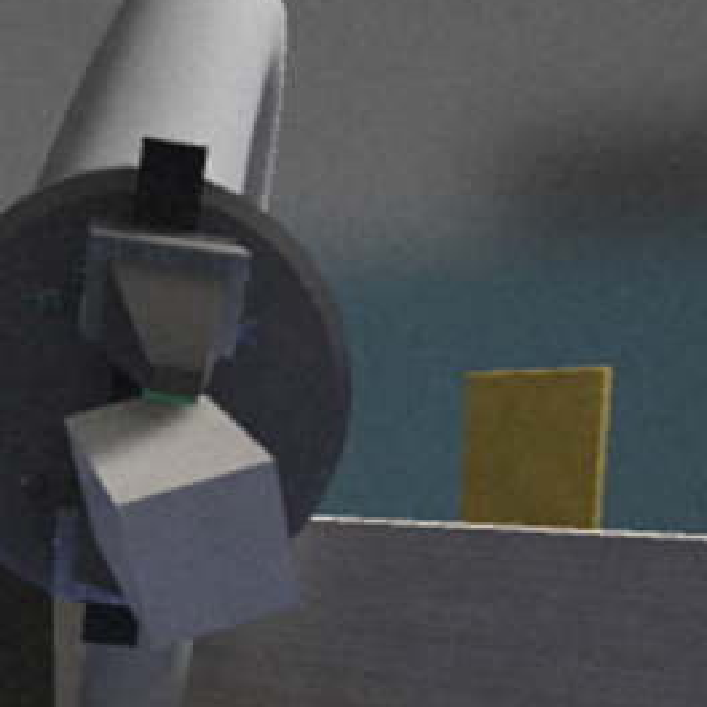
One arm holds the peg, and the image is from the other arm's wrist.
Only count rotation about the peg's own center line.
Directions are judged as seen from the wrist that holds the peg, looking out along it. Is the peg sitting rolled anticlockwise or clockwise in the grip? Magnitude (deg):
clockwise, 21 degrees
